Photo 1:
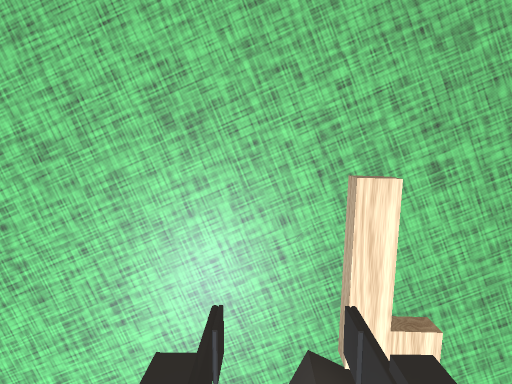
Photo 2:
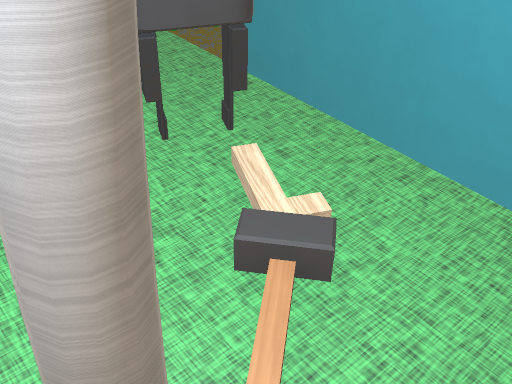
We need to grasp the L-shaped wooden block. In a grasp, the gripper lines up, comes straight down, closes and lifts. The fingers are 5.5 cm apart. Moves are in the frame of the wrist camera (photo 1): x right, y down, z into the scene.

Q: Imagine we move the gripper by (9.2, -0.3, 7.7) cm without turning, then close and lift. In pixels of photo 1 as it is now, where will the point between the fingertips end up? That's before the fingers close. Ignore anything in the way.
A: (404, 277)

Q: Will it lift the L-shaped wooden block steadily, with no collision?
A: No.

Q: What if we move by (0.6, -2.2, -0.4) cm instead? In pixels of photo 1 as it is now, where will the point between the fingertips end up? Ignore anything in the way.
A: (298, 282)

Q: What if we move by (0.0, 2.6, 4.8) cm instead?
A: (276, 338)

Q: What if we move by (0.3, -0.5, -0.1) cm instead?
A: (290, 317)

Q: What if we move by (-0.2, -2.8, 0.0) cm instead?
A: (278, 268)

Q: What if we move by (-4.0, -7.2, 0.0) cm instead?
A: (197, 172)

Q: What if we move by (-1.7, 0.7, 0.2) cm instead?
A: (246, 342)

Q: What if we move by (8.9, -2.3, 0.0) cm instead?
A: (478, 279)
